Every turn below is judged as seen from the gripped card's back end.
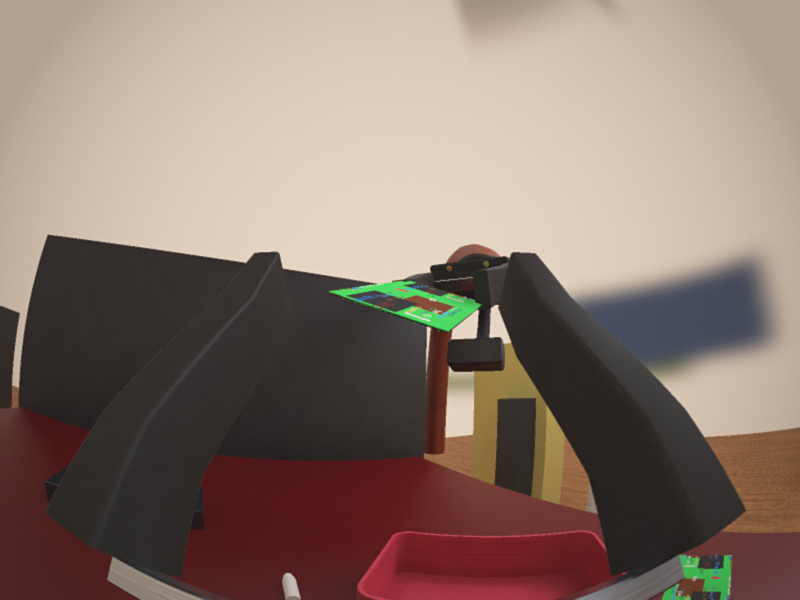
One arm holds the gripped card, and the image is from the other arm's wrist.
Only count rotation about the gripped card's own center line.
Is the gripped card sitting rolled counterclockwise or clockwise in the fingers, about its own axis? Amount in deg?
21 deg counterclockwise
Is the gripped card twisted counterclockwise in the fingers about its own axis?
yes
